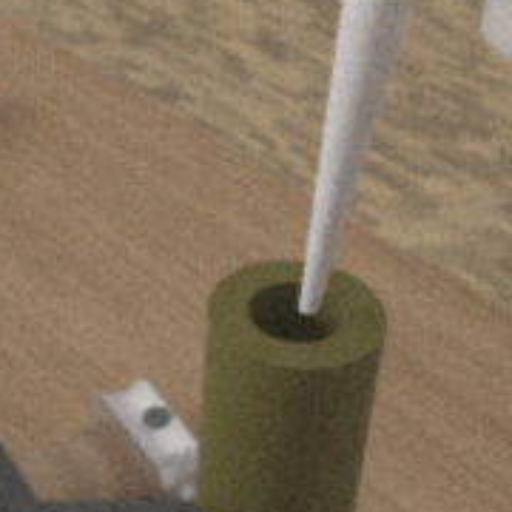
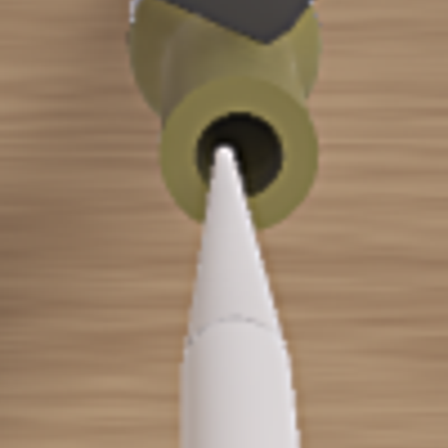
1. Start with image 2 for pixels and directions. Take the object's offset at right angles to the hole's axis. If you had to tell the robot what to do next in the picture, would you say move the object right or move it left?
I'd say move it right.
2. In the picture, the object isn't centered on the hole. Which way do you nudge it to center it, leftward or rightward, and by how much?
Rightward, 1.5 mm
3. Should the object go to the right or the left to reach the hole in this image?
The right
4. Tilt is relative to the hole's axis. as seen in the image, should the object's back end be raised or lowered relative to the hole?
it should be raised.
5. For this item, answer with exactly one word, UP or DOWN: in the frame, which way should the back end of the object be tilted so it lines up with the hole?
UP
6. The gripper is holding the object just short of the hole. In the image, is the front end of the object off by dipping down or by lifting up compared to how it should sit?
up
